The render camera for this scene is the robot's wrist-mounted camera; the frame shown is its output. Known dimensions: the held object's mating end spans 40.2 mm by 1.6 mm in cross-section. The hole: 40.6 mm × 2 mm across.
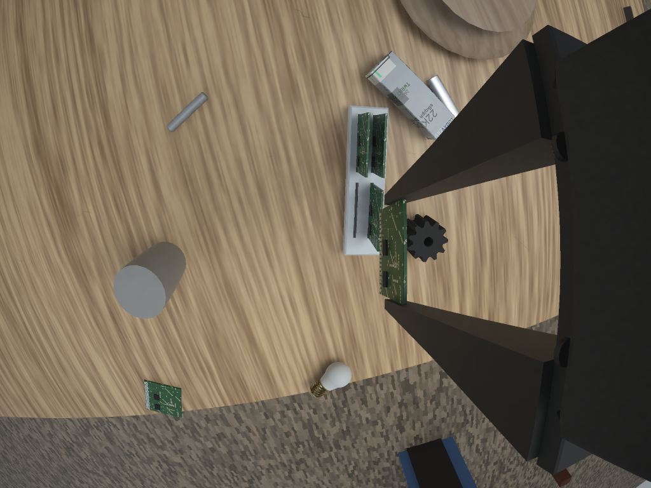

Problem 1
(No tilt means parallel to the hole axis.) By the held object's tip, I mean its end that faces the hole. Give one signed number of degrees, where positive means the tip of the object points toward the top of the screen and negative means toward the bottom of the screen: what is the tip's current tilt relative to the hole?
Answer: -19
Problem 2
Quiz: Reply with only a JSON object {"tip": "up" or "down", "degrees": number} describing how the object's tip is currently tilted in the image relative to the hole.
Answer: {"tip": "down", "degrees": 19}
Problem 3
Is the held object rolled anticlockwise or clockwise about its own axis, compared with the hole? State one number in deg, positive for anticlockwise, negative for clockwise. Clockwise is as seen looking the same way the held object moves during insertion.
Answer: 0
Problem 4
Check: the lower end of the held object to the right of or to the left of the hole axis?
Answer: left
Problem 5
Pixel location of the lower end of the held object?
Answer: (381, 252)
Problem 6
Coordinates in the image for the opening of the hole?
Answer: (355, 210)
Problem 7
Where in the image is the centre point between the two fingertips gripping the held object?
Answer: (390, 252)
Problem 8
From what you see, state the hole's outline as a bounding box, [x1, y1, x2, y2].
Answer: [353, 182, 358, 237]
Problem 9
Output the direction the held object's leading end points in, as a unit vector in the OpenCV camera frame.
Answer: [-0.09, 0.04, 1.00]
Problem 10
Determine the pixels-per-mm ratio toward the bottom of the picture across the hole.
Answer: 1.4
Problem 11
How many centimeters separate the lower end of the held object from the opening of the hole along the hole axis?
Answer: Unclear at this size: about 8.30 to 11.00 cm. A closer look would help.
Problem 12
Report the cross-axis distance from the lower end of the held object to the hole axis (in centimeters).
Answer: 0.24 cm
